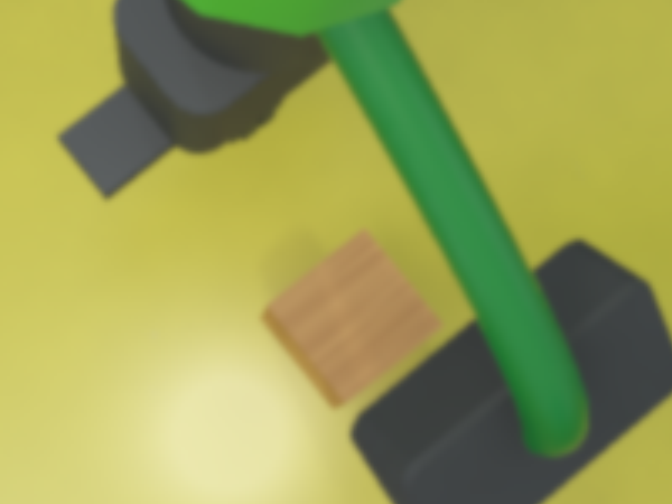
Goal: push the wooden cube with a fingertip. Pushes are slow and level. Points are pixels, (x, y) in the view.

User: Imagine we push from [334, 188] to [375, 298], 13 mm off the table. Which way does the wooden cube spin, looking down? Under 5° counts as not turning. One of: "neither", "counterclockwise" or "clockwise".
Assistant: clockwise

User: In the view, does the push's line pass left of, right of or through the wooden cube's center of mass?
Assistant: Right of it

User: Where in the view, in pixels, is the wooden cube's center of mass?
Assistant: [348, 321]
